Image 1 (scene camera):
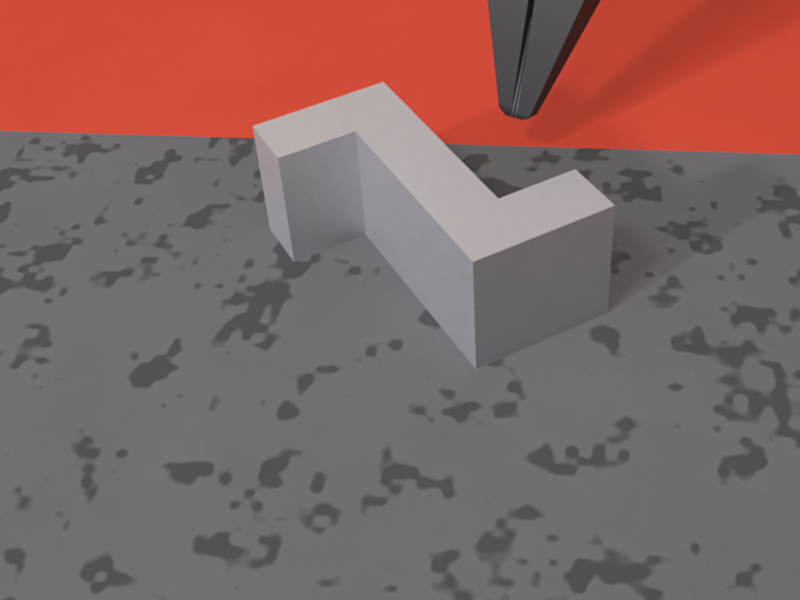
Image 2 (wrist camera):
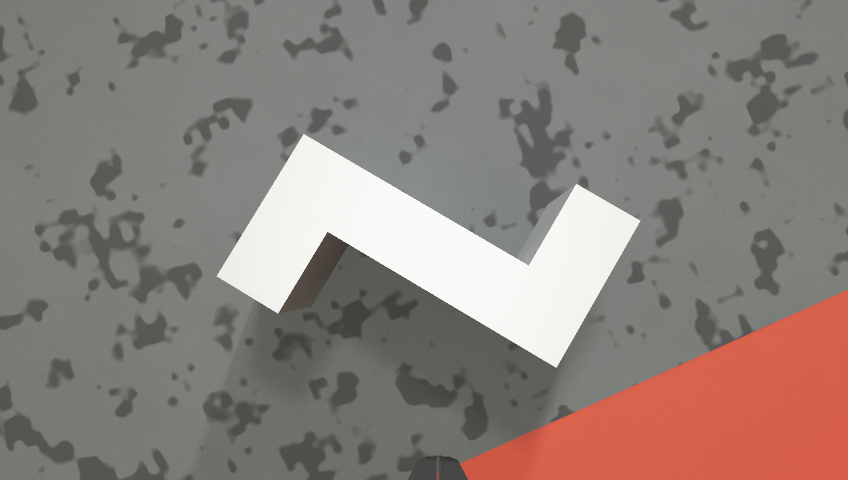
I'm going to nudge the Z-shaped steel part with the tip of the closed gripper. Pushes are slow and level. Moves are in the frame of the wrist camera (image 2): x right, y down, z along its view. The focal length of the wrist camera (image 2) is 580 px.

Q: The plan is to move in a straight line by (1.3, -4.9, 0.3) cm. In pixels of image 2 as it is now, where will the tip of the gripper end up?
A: (492, 254)

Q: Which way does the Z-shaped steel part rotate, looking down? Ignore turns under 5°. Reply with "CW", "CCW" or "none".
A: CCW

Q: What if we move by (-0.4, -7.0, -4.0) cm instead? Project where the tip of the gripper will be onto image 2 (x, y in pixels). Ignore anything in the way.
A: (417, 134)

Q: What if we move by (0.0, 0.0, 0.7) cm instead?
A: (437, 451)
